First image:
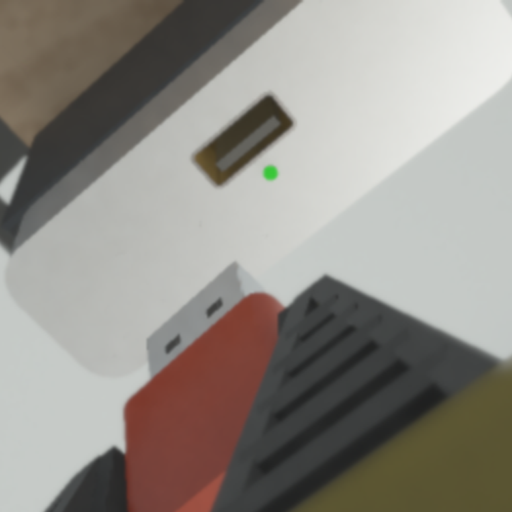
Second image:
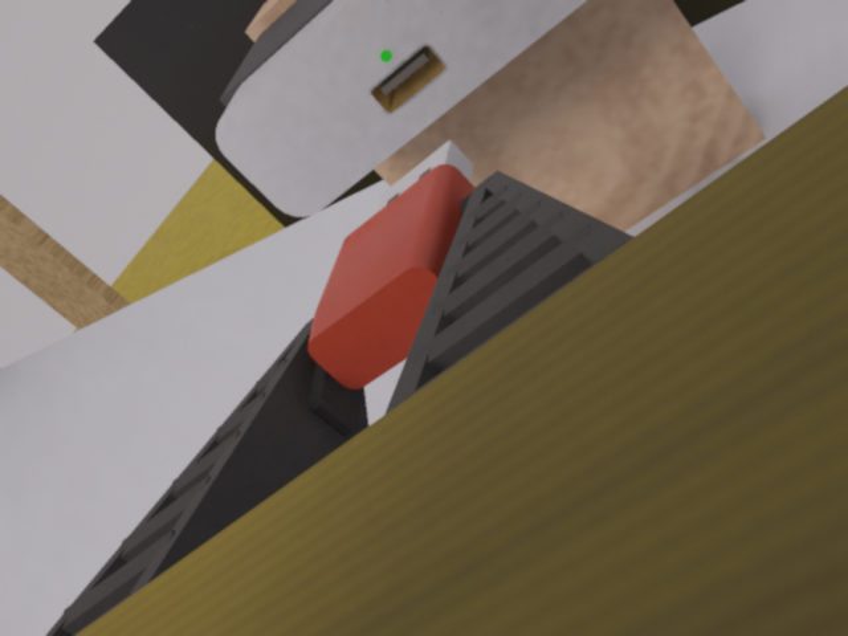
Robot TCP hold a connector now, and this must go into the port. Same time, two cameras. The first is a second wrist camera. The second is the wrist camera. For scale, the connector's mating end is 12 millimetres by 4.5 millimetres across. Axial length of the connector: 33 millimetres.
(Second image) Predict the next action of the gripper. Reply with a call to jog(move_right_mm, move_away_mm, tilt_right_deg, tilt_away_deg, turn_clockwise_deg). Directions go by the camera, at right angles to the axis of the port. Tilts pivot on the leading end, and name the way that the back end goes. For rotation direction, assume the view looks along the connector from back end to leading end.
jog(-4.4, 3.0, 5, -1, 2)
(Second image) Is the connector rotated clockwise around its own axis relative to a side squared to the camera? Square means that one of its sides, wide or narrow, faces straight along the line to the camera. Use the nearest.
yes
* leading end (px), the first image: (204, 314)
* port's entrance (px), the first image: (243, 141)
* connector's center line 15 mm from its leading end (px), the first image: (219, 390)
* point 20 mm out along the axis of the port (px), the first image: (247, 199)
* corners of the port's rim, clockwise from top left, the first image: (191, 157), (269, 92), (295, 124), (218, 187)
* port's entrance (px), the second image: (407, 80)
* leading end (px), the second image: (426, 180)
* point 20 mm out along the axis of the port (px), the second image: (400, 125)
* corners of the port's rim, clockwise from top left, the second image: (369, 92), (426, 44), (446, 68), (389, 114)
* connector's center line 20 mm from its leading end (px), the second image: (404, 260)
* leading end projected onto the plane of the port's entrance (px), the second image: (435, 65)
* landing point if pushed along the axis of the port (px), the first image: (206, 160)
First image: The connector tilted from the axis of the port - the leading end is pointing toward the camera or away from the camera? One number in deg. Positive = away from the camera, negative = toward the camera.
0
